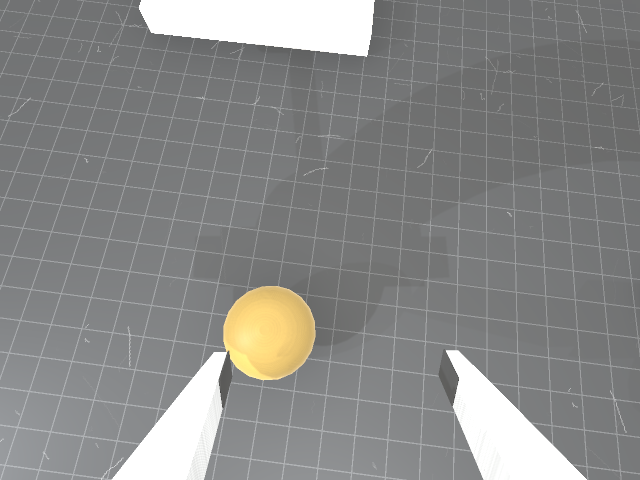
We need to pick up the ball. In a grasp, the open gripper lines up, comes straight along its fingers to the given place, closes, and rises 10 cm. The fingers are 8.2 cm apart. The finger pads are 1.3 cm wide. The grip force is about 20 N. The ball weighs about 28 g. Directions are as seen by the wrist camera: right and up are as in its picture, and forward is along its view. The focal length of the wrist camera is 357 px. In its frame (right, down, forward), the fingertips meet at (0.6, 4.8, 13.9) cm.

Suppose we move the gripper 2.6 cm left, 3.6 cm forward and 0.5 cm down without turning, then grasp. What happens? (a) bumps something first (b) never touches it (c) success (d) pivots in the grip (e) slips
c

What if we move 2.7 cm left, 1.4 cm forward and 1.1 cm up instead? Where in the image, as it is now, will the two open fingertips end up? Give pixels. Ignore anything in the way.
(176, 326) and (368, 325)

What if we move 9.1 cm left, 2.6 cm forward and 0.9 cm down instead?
(47, 363) and (226, 362)

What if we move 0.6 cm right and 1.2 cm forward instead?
(253, 353) and (446, 352)
